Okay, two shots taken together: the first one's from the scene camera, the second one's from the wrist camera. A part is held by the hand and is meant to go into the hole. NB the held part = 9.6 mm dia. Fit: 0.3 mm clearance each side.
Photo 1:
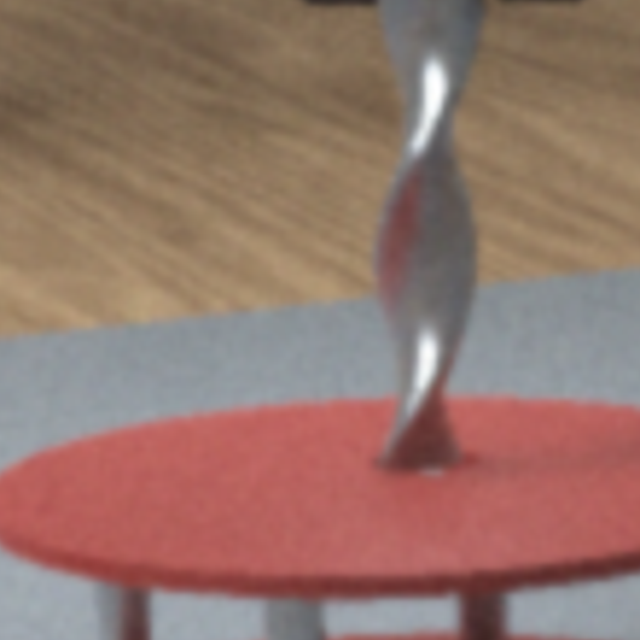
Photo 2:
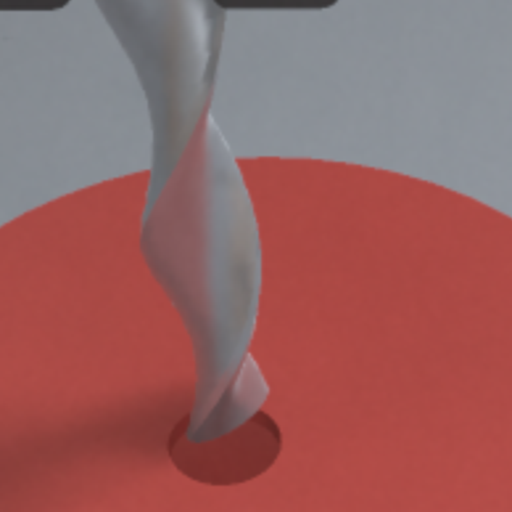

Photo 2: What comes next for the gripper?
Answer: Tilt the part's back end 3° to the right, pivoting on its leading end. Move the part 3 mm nearer to the camera. Then guide it straight in.
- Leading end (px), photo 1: (419, 464)
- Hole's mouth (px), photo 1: (425, 460)
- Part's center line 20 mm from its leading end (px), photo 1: (425, 246)
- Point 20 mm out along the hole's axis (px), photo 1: (418, 243)
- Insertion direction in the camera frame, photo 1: [0.06, 0.98, 0.19]
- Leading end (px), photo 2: (227, 411)
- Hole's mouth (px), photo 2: (224, 442)
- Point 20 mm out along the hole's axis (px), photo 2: (210, 265)
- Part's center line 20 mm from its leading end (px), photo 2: (198, 234)
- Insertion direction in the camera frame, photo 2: [0.00, 0.72, 0.69]
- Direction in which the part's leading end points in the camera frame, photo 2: [0.06, 0.72, 0.69]
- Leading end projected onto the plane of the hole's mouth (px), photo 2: (228, 414)
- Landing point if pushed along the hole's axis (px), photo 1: (419, 468)
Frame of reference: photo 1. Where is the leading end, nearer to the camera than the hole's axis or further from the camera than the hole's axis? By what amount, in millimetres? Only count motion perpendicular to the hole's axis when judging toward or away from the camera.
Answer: Nearer, 3 mm
